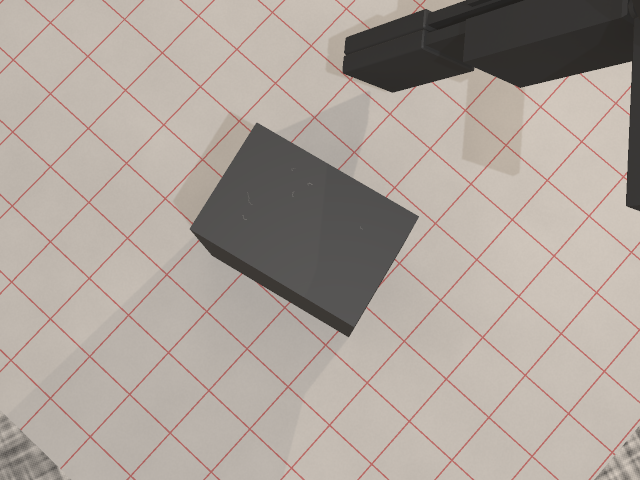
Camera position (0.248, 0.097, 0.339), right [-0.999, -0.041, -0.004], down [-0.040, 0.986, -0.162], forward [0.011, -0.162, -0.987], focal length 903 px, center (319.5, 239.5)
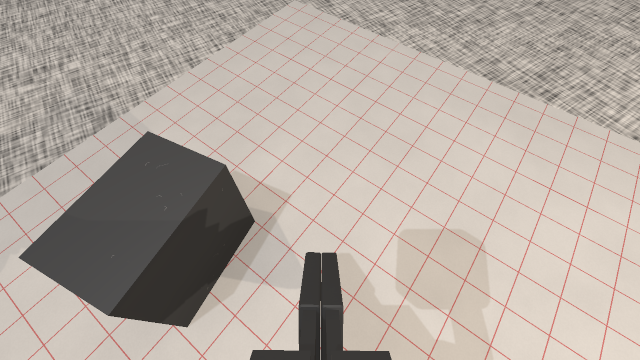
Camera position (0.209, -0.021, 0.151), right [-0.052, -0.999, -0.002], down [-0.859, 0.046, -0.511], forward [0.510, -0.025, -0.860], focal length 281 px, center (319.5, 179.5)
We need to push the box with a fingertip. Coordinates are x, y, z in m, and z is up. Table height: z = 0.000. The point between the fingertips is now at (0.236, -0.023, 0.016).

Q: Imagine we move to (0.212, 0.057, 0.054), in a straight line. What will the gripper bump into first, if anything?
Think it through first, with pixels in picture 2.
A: Path of the gripper's tip: (321, 278) to (54, 351)
Height above the table: 0.016 m to 0.054 m
After 0.062 m, a finger hits the box at (144, 288).
Answer: The box

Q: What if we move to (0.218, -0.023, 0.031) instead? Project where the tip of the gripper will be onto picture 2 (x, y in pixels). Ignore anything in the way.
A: (323, 320)
